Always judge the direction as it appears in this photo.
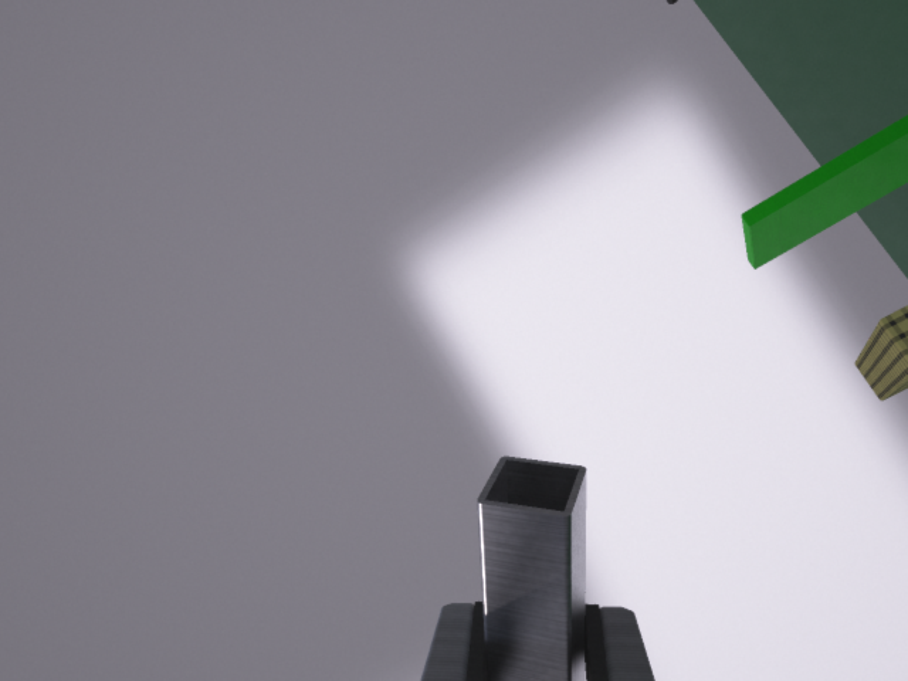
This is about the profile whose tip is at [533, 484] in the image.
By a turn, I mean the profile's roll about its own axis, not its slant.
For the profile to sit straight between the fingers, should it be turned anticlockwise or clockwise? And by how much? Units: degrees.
13.7° anticlockwise
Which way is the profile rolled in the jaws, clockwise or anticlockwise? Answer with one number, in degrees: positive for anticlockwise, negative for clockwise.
-13.7
